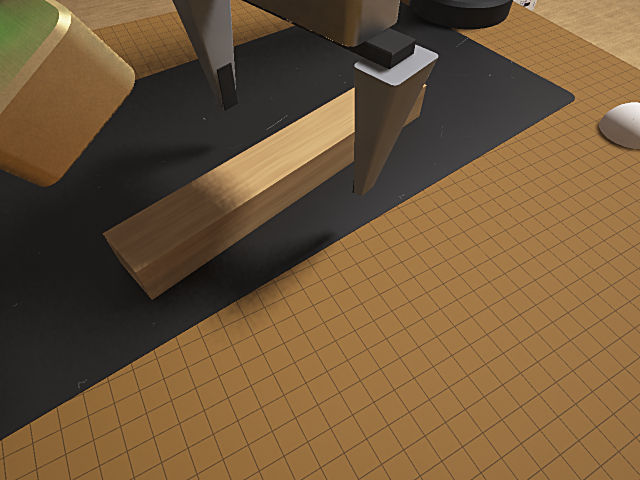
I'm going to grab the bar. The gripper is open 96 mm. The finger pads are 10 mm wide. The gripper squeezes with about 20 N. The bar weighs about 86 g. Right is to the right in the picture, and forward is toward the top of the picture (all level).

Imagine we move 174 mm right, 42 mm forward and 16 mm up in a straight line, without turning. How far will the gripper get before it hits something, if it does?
All the way
